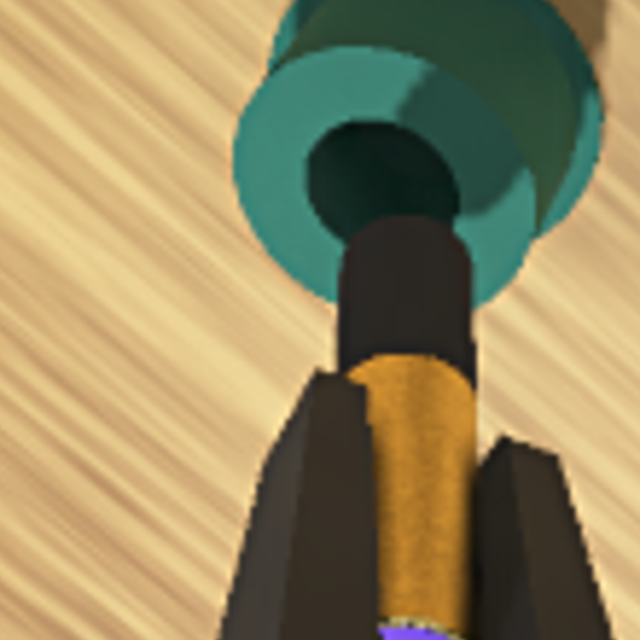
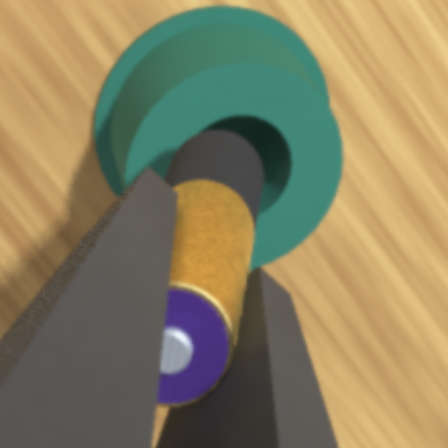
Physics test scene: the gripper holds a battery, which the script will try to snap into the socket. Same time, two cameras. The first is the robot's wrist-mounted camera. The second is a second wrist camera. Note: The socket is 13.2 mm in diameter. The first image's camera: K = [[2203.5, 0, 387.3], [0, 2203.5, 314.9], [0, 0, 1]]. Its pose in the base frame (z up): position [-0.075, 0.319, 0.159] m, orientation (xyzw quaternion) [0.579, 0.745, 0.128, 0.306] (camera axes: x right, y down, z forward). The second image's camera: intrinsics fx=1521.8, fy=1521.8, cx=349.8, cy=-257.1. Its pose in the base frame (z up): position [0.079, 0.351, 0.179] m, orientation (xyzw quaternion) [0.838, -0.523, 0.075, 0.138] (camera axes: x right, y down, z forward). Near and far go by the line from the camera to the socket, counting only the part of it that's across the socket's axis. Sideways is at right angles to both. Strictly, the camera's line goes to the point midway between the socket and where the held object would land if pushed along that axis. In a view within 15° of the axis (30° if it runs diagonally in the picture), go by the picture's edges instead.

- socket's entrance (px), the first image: [381, 190]
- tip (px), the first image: [406, 267]
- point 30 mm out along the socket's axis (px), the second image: [297, 297]
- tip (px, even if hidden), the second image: [216, 175]
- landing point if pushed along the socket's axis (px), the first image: [434, 217]
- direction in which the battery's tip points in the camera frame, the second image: [0.00, -0.03, 1.00]
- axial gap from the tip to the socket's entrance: 7.6 mm
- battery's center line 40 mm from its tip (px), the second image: [175, 326]
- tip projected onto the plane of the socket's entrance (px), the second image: [204, 147]
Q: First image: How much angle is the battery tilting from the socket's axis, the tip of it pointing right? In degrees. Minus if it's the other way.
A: -16
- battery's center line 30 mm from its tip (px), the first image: [402, 528]
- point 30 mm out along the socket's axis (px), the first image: [248, 405]
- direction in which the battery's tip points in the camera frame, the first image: [0.02, -0.60, 0.80]
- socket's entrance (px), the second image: [236, 169]
